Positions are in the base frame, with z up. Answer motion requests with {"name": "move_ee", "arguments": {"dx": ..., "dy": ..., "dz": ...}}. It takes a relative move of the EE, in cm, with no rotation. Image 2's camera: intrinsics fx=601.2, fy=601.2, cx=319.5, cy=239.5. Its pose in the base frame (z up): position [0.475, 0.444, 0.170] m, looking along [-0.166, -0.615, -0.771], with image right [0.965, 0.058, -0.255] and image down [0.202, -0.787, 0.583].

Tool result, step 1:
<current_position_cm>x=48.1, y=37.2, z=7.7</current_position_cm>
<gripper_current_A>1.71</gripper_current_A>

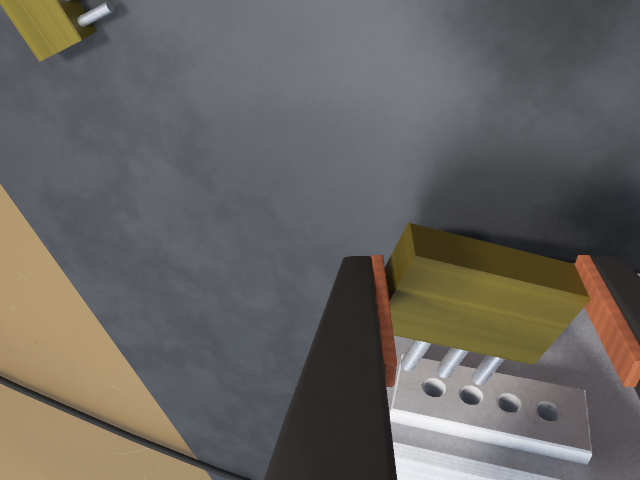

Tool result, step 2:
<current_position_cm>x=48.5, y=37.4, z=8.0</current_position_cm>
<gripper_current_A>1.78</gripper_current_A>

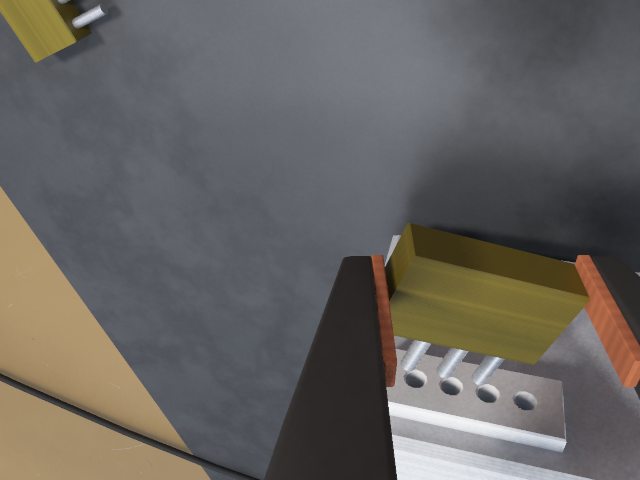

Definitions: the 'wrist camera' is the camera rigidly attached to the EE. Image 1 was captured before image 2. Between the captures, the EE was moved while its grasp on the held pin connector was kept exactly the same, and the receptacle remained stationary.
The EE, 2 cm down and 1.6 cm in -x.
{"name": "move_ee", "arguments": {"dx": -1.6, "dy": 0.0, "dz": -2.0}}

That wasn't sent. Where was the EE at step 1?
x=48.1, y=37.2, z=7.7
